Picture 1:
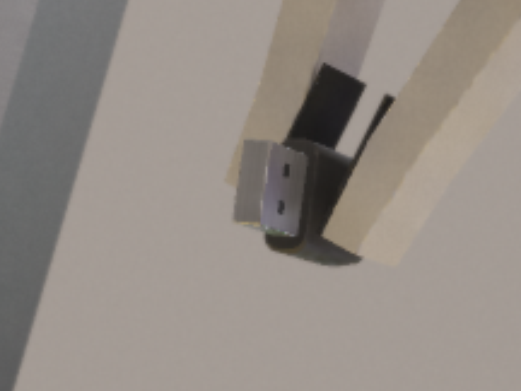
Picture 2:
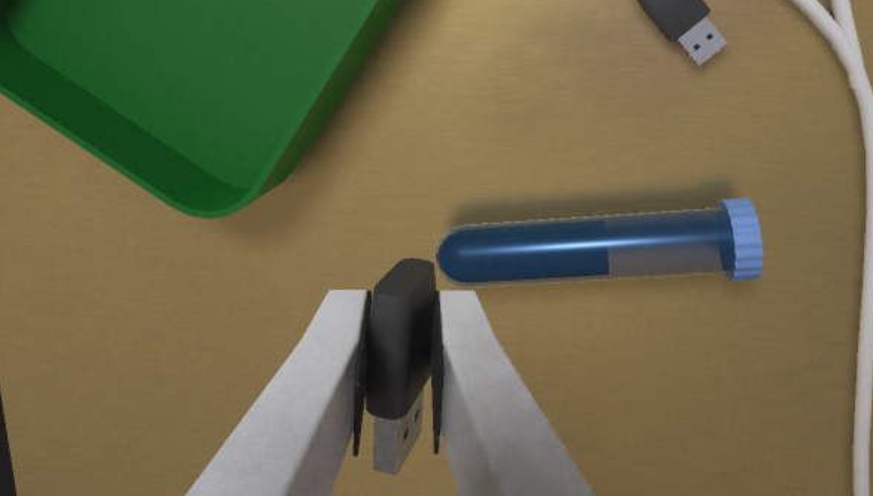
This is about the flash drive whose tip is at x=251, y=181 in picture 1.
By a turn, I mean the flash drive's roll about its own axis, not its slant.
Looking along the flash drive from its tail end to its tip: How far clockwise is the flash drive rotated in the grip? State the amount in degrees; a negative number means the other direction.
+20.8
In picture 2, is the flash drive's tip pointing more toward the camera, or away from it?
away
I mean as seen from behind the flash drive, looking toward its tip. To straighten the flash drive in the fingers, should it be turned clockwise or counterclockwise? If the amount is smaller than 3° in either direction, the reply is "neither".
counterclockwise
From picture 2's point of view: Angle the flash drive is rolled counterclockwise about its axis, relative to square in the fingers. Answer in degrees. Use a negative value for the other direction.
-20.8
